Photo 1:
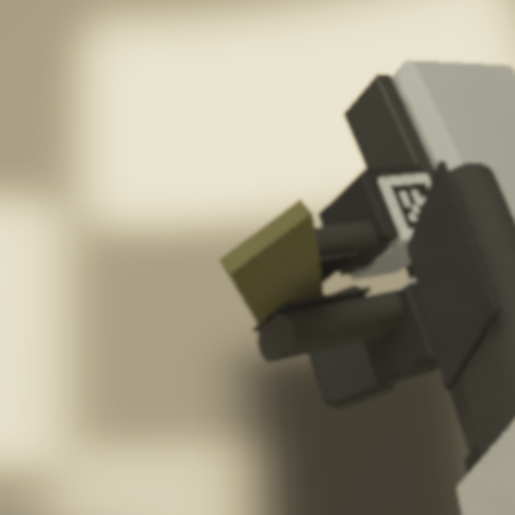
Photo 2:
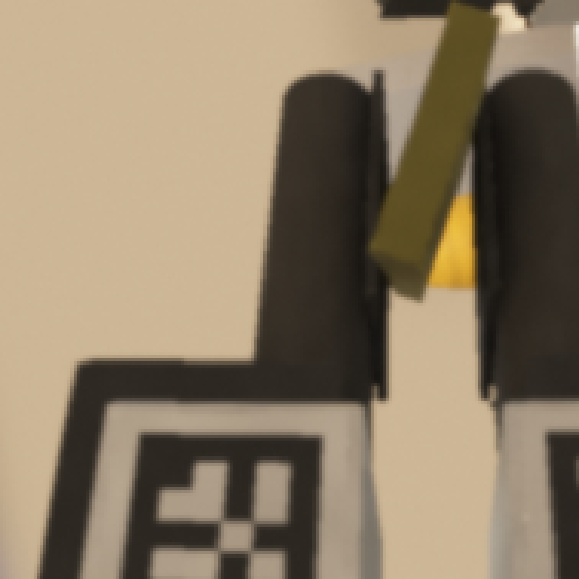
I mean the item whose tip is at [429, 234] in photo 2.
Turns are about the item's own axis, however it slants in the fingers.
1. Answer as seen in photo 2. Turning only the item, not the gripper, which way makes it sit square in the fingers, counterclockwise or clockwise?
counterclockwise
